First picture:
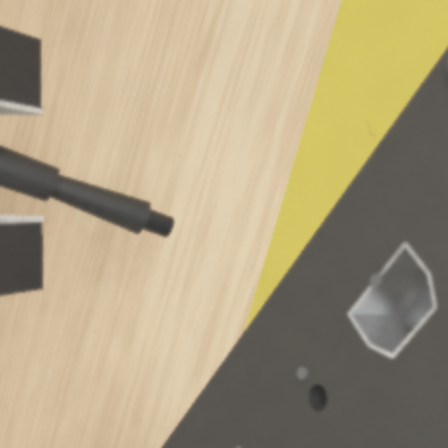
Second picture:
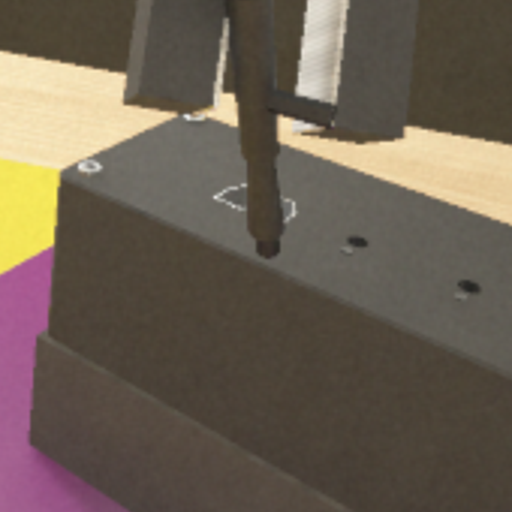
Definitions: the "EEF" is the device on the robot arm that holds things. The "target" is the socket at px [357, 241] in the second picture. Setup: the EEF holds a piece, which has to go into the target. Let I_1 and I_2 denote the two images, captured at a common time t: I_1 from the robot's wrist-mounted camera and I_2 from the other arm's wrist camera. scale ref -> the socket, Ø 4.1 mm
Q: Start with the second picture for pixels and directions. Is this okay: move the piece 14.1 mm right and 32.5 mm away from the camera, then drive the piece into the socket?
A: Not yet. Swing the piece's back end 9° right and 15° away from the camera, pivoting on its tip. Then make that move, and push it straight in.

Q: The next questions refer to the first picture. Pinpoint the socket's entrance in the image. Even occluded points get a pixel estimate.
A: (317, 397)

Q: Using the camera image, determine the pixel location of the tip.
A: (169, 227)

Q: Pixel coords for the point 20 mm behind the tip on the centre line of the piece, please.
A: (44, 182)

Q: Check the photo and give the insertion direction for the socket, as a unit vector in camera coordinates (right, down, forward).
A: [0.65, 0.08, 0.75]

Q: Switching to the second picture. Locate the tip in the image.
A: (268, 250)

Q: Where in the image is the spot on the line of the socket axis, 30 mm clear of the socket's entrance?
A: (387, 91)

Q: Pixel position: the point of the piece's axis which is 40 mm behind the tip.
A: (250, 23)

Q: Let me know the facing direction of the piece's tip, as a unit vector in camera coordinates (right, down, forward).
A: [0.14, 0.85, 0.51]

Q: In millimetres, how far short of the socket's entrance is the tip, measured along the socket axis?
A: 12.5 mm

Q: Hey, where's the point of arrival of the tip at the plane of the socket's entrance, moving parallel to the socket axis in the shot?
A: (256, 320)

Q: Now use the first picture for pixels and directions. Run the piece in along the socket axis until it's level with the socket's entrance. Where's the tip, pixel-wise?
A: (231, 234)
